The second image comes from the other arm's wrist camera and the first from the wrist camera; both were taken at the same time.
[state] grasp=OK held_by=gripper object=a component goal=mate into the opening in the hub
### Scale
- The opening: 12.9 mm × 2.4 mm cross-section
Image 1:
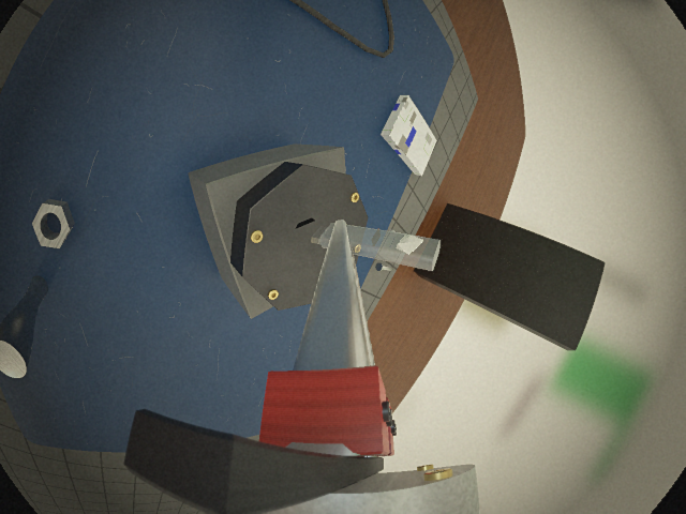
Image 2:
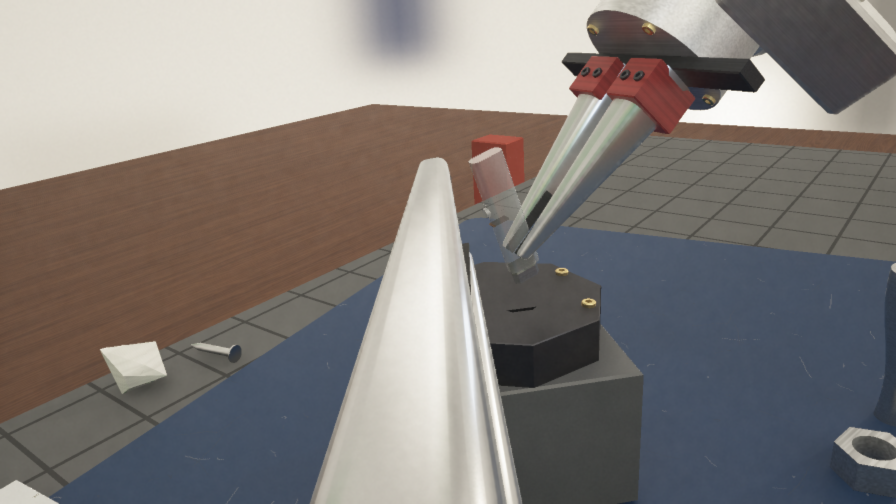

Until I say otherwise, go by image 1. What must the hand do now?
Swing the component's rear end 13.2° down in the image and 11.2° toward the camera, pivoting on its tip. Roll it 13.8° clockwise, as seen from its rear end. Move the component 2 mm up in the image and 2 mm away from the camera. Then slide it straight in.
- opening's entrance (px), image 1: [305, 222]
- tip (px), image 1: [316, 232]
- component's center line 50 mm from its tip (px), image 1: [425, 253]
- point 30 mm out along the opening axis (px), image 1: [345, 242]
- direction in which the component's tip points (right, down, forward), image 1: [-0.86, -0.18, 0.49]
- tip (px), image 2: [528, 278]
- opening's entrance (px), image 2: [522, 309]
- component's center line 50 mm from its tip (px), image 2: [488, 165]
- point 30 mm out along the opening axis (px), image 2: [520, 240]
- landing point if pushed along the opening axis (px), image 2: [529, 308]
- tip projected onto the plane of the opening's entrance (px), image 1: [300, 224]
